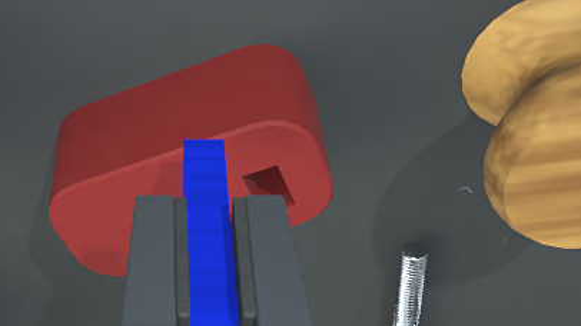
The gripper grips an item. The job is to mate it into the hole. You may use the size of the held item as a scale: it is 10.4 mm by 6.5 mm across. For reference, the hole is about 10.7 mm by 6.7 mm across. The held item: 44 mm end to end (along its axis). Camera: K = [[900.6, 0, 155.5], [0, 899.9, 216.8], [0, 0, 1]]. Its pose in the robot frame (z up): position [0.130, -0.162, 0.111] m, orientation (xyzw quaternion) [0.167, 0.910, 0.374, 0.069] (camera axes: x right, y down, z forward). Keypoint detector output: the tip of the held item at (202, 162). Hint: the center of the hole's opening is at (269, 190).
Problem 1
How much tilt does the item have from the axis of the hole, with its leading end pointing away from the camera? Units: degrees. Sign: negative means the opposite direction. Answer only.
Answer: 0.0
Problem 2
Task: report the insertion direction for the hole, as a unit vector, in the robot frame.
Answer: [0.00, 0.00, -1.00]
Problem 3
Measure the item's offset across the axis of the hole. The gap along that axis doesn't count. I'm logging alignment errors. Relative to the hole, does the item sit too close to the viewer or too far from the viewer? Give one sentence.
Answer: It sits too close to the viewer.
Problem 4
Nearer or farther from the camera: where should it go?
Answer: farther
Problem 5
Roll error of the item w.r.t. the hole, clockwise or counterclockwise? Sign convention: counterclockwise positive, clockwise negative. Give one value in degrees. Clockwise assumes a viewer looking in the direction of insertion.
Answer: -24.2
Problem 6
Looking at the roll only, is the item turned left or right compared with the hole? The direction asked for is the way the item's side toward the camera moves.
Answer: right
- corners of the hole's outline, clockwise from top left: (241, 176), (277, 165), (295, 204), (261, 215)
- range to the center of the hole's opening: 16.6 cm
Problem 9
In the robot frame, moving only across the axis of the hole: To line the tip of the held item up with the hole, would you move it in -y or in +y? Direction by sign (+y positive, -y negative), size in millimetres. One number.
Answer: +18
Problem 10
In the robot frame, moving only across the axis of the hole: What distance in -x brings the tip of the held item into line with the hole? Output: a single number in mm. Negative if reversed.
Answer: +7
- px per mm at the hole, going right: 5.5
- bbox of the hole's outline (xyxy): [241, 165, 295, 215]
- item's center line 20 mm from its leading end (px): (207, 251)
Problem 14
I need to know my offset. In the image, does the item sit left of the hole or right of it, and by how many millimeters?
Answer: Left of it, 11 mm
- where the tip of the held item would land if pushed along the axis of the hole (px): (200, 128)
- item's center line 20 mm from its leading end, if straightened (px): (207, 251)
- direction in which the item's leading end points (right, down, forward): [0.00, -0.70, 0.71]
